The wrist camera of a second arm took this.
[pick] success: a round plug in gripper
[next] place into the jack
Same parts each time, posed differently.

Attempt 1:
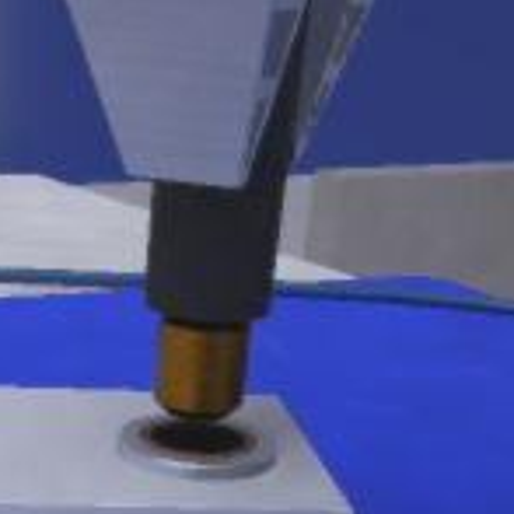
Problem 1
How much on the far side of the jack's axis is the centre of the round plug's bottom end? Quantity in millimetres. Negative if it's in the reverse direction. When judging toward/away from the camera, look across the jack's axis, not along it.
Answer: 3.4

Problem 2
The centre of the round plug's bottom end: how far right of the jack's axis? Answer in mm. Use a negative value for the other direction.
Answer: -0.5

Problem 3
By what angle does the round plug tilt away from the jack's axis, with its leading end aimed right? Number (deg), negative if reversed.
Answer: 0

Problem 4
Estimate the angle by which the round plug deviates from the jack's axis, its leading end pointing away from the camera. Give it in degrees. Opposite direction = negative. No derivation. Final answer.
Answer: 0
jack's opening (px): (197, 438)
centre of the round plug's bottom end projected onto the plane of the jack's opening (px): (194, 429)

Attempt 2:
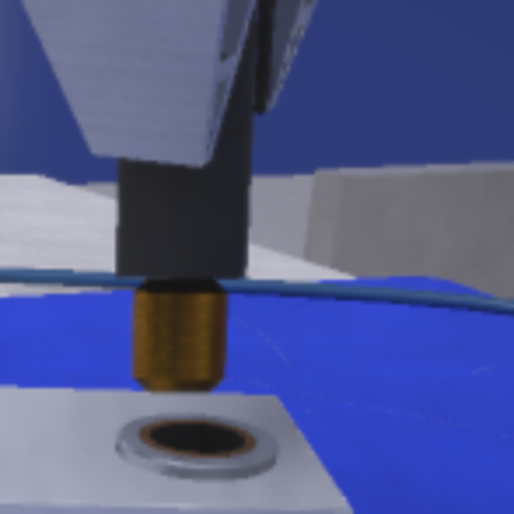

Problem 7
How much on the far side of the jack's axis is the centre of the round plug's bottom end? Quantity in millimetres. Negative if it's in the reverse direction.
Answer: -3.5

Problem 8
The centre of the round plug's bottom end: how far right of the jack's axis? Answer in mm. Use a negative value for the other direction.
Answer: -3.2

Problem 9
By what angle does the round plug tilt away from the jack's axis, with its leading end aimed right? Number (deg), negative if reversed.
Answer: 4

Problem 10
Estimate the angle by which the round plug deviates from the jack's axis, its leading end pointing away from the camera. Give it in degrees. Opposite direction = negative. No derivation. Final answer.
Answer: -12
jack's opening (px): (197, 438)
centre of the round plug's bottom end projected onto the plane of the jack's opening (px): (173, 444)

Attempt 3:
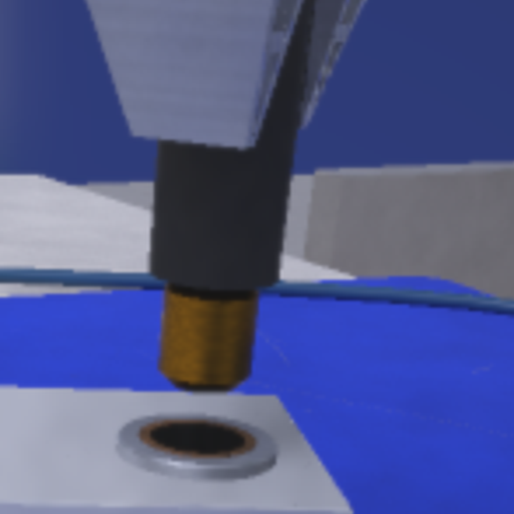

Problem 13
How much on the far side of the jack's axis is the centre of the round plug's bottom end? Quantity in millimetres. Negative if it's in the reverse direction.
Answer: 0.0

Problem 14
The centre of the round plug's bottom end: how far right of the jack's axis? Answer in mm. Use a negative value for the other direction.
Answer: 0.0

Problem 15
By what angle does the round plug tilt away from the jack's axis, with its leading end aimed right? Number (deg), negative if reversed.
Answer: 0

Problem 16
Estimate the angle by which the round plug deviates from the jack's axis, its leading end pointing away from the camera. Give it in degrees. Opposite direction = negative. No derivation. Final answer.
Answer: 0
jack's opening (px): (197, 438)
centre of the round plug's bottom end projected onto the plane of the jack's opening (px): (197, 438)

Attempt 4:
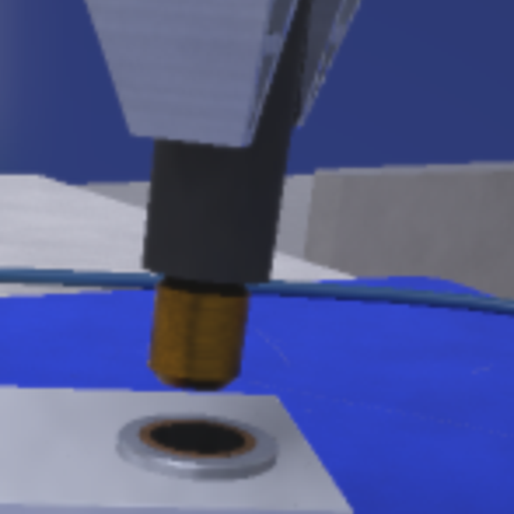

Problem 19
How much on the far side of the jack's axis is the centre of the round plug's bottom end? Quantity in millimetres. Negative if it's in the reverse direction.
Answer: 0.4

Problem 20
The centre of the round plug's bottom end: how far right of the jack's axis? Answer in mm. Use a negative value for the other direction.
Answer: -1.4

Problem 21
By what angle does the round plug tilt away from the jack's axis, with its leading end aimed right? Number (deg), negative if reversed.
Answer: -2

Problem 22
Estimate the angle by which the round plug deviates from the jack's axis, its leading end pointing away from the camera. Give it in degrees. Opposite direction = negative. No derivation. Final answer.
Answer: -5
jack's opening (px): (197, 438)
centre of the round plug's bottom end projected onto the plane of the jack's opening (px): (186, 436)

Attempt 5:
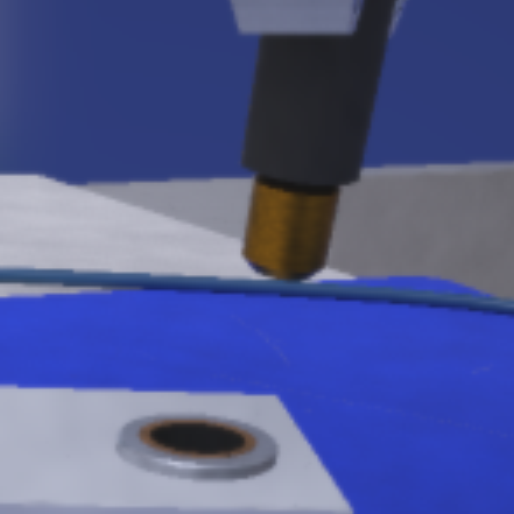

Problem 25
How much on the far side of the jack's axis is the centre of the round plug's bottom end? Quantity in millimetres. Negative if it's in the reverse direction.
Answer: 26.1

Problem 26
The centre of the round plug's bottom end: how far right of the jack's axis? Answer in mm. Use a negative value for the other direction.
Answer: 9.0

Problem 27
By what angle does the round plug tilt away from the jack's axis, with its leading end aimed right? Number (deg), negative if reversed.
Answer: -3

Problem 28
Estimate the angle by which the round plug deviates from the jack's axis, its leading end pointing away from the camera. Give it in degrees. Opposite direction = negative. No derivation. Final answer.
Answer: 4
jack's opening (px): (197, 438)
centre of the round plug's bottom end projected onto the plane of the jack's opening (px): (267, 389)

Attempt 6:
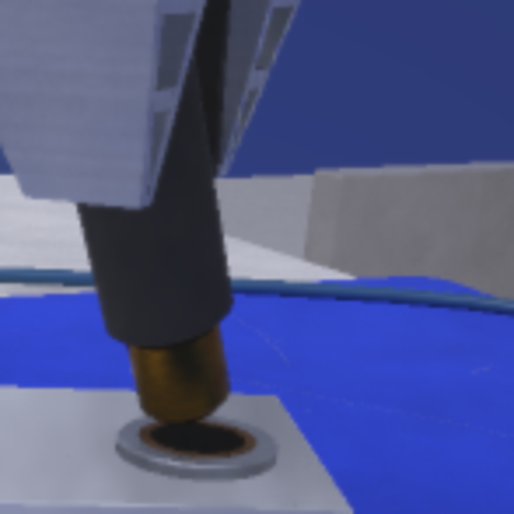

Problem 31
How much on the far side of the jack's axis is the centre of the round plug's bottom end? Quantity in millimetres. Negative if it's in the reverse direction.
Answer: 0.6

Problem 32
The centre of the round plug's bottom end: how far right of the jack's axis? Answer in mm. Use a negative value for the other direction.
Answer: -1.8

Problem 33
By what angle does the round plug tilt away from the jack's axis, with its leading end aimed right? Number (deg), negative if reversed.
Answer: 14

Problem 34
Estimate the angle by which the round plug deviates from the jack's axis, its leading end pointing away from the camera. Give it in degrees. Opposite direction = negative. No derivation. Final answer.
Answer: 15
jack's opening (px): (197, 438)
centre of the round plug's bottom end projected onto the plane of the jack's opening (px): (184, 435)

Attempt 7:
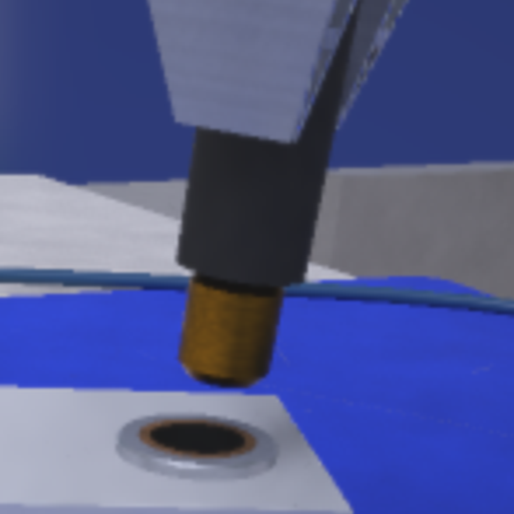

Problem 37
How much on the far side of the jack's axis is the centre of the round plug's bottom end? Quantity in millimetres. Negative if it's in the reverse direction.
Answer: 0.3

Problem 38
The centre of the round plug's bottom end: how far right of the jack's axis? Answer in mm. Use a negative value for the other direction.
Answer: 2.3

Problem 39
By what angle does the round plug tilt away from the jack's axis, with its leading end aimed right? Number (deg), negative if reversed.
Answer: -4

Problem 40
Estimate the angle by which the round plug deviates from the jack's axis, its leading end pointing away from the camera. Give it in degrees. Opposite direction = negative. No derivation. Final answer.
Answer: -1
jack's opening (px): (197, 438)
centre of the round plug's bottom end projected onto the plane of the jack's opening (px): (214, 438)

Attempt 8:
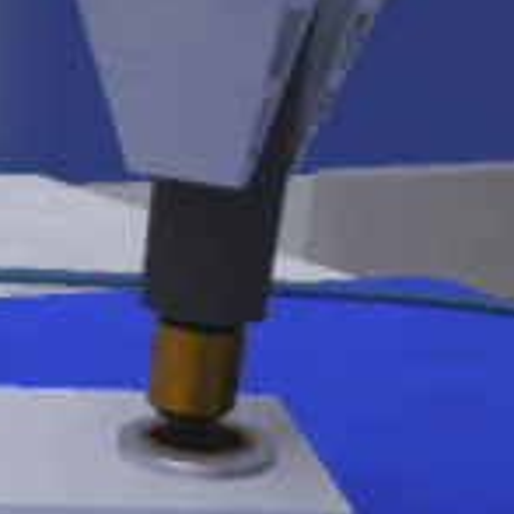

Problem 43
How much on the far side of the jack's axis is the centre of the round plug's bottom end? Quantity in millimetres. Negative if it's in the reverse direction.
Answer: 1.6

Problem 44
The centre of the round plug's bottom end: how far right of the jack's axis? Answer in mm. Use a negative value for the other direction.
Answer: -1.5

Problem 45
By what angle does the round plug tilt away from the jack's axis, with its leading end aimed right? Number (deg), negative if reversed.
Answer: -2

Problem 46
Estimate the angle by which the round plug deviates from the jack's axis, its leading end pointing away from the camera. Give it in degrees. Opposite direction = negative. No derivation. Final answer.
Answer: -1
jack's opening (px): (197, 438)
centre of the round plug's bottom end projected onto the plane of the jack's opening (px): (186, 433)
